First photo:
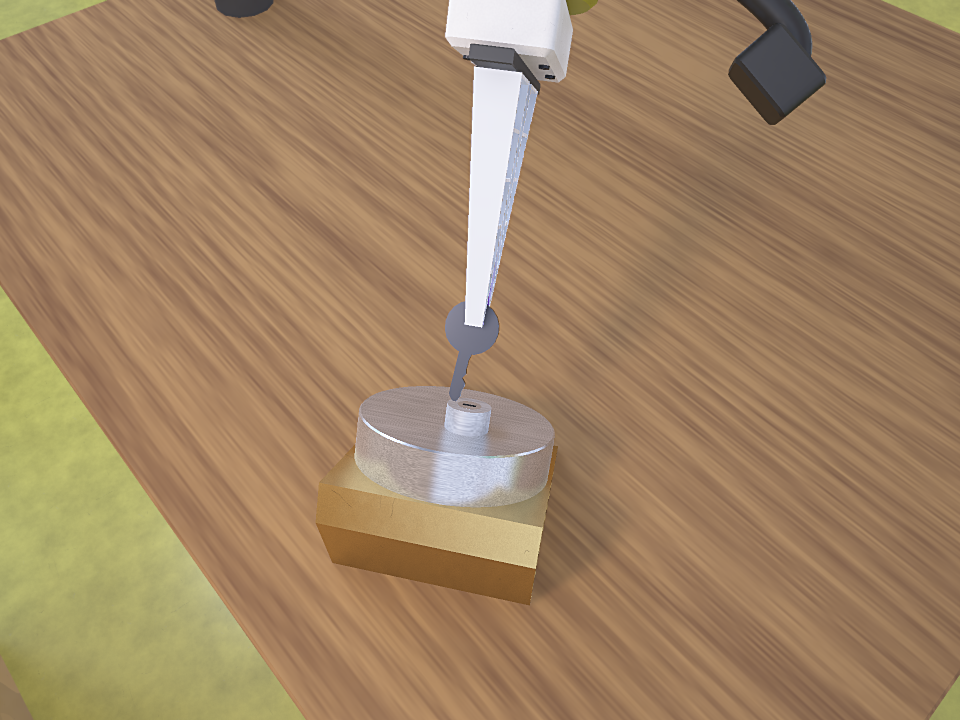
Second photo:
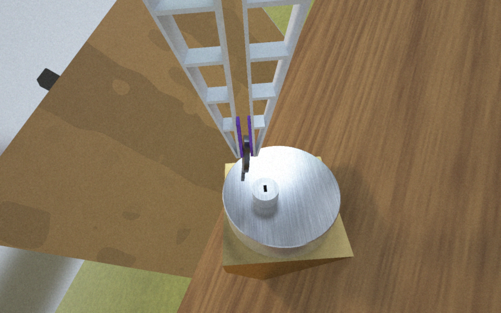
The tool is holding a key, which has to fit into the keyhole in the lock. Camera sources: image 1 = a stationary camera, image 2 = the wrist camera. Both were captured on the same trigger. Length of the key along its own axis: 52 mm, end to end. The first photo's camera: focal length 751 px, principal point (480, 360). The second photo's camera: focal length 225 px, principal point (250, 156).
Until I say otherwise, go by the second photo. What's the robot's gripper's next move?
Swing the key's rear end 8 degrees left and 5 degrees away from the camera, pivoting on its tip. Shift the key 19 mm right and 5 mm toward the camera. Then guide it straight in.
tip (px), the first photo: (454, 400)
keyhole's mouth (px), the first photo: (469, 405)
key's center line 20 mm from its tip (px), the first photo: (463, 362)
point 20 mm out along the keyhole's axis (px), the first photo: (474, 369)
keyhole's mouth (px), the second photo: (265, 188)
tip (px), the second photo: (242, 180)
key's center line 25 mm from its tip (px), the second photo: (244, 163)
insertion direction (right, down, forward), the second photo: [0.06, 0.65, 0.76]
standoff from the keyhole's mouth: 7 mm
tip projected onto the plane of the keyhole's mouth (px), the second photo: (243, 185)
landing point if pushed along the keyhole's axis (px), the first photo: (452, 414)
